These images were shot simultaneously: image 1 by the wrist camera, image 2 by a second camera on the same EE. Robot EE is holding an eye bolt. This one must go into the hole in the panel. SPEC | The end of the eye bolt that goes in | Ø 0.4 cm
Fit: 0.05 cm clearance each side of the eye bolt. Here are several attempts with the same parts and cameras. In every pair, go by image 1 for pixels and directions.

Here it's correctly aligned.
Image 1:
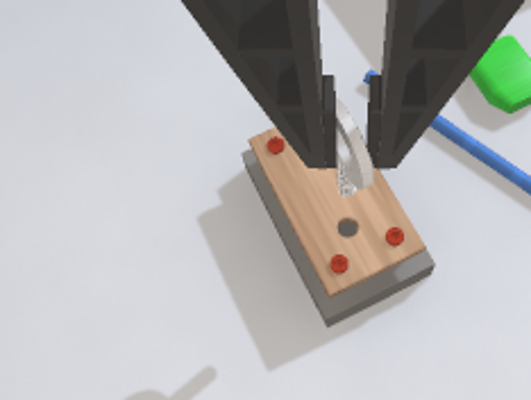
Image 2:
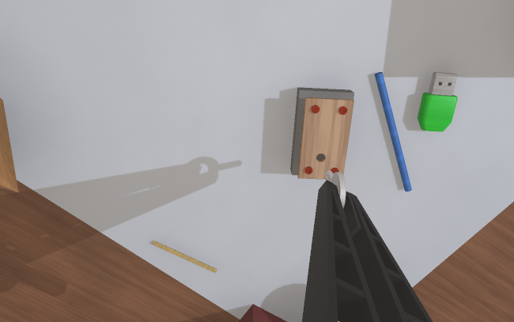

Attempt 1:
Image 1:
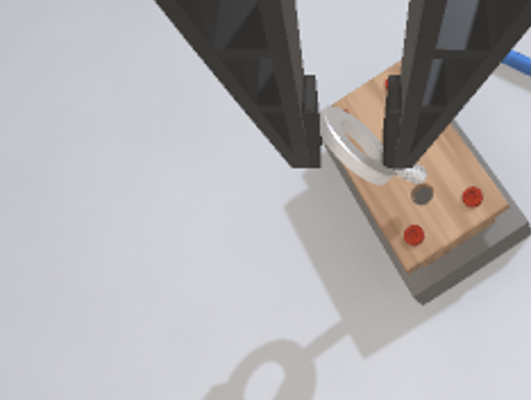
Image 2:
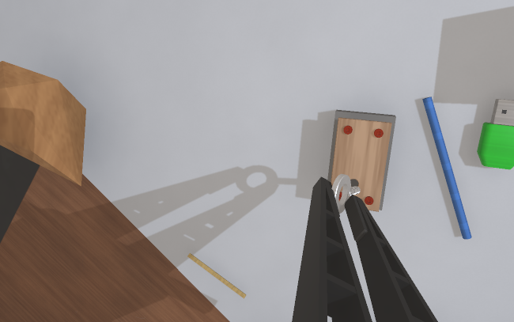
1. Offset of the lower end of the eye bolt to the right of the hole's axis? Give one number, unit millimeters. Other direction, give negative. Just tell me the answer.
2
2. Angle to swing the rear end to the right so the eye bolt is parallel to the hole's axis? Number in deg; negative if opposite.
21
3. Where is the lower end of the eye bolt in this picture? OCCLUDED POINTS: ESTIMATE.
[419, 175]

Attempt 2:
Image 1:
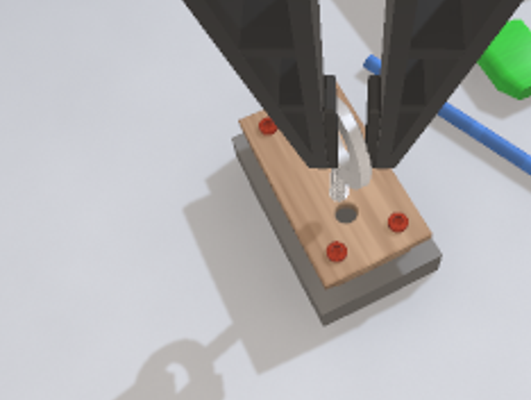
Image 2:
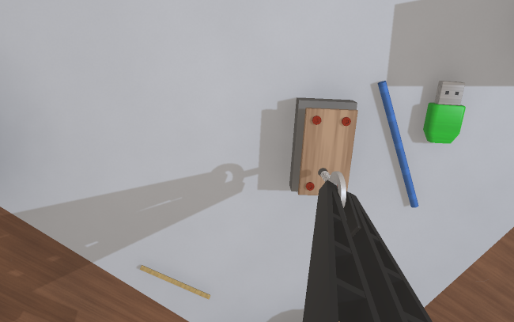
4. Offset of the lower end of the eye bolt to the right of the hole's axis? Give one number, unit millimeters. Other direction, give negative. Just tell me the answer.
-1
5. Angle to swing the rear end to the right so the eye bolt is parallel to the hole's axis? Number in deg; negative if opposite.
-4
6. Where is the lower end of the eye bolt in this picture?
[338, 193]
